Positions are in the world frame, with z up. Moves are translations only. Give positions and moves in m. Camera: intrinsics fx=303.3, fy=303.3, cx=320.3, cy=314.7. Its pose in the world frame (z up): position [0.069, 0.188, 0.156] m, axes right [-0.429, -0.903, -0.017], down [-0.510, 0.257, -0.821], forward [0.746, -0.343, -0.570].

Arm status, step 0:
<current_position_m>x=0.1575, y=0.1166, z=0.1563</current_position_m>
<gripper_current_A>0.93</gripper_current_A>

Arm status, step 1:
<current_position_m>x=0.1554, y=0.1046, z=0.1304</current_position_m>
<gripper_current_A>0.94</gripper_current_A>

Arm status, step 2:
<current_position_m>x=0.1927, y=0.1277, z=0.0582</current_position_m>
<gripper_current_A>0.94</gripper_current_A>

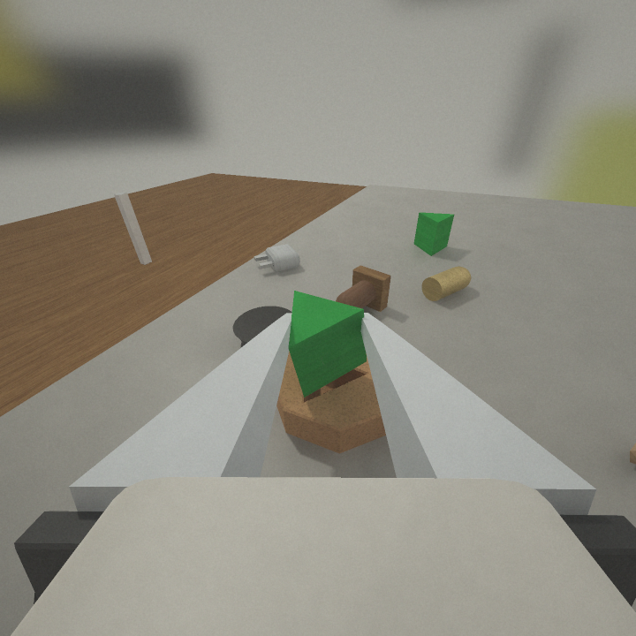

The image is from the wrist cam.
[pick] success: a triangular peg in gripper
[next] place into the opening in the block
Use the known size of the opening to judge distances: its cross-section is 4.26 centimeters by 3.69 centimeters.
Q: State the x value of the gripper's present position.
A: 0.1927 m
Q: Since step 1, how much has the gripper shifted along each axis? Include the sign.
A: x=0.0373, y=0.0231, z=-0.0722
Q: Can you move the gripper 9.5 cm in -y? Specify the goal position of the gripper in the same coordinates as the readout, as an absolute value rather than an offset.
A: x=0.1927, y=0.0327, z=0.0582
